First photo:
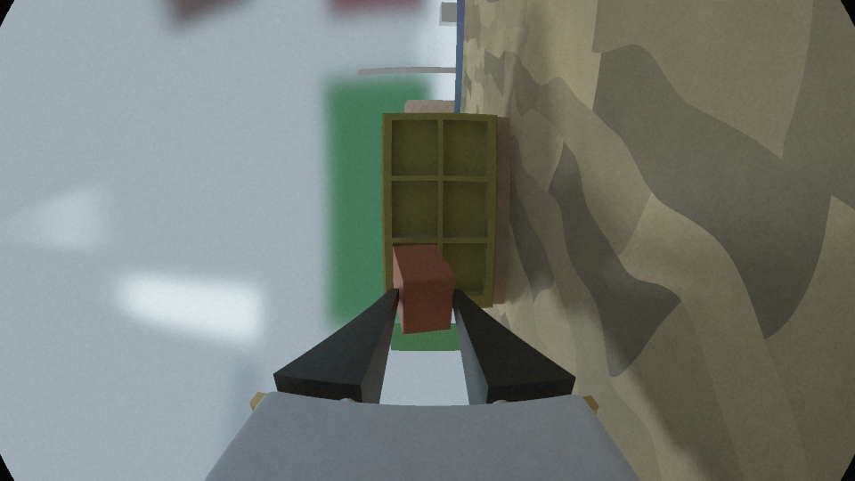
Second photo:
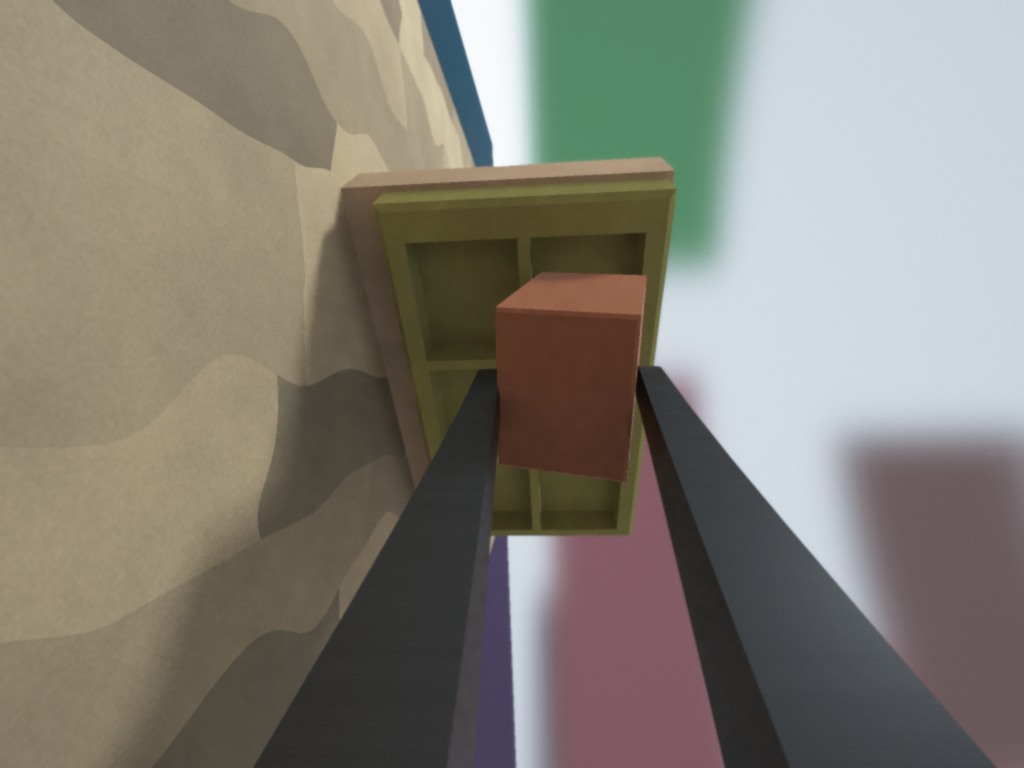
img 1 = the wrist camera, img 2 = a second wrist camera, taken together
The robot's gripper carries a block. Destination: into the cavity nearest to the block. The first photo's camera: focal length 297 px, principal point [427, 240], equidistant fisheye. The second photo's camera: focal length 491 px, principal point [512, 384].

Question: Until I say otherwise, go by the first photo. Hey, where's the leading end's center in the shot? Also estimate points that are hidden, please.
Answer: [413, 269]
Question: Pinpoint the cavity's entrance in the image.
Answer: [414, 270]
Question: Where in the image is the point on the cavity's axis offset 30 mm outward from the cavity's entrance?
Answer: [413, 283]
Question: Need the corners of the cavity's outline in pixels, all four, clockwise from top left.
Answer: [392, 242], [437, 242], [436, 296], [393, 296]
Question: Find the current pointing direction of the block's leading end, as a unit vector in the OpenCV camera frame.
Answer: [-0.22, -0.38, 0.90]
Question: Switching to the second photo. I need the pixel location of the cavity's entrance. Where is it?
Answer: [585, 300]
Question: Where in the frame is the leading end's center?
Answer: [590, 337]
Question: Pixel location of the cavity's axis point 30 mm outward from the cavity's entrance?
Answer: [595, 354]
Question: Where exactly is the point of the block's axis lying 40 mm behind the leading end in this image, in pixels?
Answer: [565, 391]
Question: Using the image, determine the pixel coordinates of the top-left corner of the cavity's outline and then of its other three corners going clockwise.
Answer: [530, 237], [646, 232], [634, 355], [534, 358]
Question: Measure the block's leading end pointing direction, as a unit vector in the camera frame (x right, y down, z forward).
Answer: [0.27, -0.36, 0.89]
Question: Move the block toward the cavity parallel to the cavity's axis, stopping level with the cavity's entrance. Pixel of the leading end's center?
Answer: [585, 314]
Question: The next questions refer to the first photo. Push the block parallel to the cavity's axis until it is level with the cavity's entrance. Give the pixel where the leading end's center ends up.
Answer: [414, 264]
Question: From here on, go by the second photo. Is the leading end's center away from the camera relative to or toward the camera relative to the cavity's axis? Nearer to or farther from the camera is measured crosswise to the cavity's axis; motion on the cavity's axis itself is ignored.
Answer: Away
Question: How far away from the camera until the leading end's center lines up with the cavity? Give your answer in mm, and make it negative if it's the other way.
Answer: -4.4
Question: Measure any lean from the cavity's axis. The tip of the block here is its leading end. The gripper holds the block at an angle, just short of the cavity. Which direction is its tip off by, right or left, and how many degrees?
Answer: Right, 10 degrees
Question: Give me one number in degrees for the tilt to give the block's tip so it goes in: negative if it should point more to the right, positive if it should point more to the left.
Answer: +10°
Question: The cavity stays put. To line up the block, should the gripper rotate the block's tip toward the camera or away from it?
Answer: Rotate the tip 16° toward the camera.
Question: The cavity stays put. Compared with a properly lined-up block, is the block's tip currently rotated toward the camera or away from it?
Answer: The tip is rotated 16° away from the camera.
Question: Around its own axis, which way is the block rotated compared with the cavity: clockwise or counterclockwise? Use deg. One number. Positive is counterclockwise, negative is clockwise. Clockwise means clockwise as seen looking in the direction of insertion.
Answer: -1
